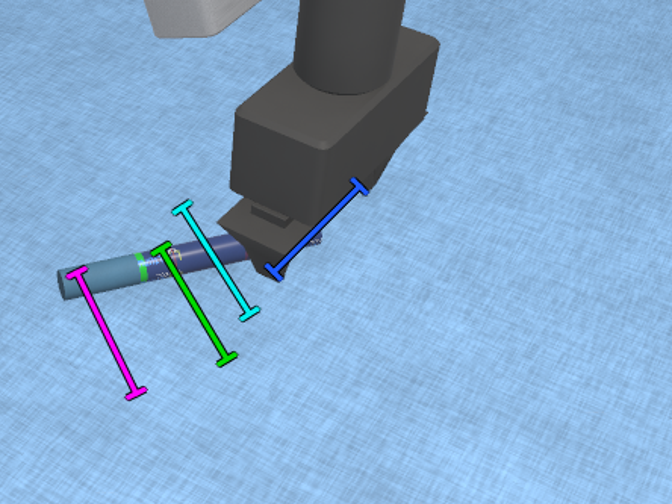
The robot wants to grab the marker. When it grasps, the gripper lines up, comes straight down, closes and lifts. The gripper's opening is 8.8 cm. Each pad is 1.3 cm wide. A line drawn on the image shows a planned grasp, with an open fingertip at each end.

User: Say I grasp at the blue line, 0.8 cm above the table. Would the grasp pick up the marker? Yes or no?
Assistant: No
